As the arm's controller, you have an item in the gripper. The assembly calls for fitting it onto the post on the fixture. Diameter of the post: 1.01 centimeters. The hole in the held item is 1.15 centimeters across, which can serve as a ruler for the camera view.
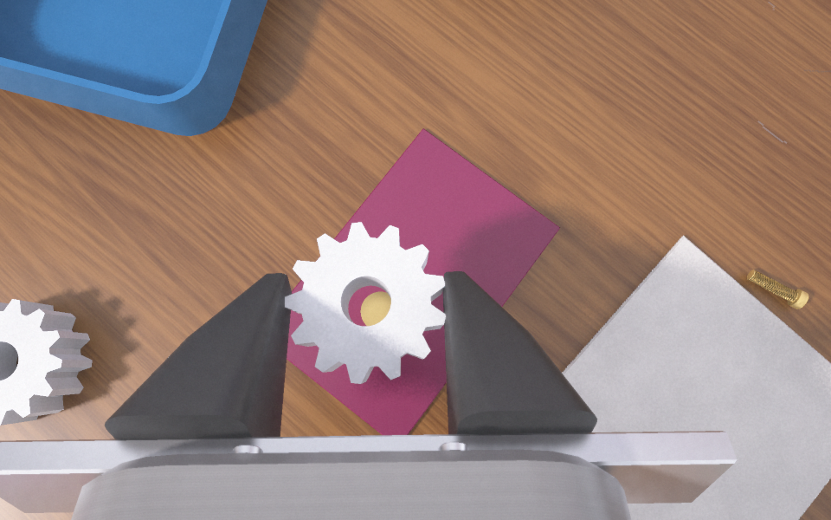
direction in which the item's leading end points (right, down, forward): [-0.01, 0.17, 0.98]

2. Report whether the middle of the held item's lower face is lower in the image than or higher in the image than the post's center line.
higher

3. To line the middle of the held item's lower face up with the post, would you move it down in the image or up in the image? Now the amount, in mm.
down, 0.7 mm
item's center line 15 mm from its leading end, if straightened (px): (366, 301)
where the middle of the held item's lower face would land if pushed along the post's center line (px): (370, 308)
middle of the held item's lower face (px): (370, 308)
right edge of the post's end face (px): (399, 311)
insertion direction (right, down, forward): [-0.01, 0.17, 0.98]

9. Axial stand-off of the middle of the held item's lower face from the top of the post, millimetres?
Hard to tell from nearly end-on: about 0 to 12 mm. A side view would settle it.

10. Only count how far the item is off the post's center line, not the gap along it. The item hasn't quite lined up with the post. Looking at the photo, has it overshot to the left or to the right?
It has overshot to the left.

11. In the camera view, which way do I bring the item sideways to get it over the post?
To the right

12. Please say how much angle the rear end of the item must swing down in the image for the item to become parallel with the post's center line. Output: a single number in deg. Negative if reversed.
0

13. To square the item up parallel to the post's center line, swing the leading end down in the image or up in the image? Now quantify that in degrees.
0°
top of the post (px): (380, 311)
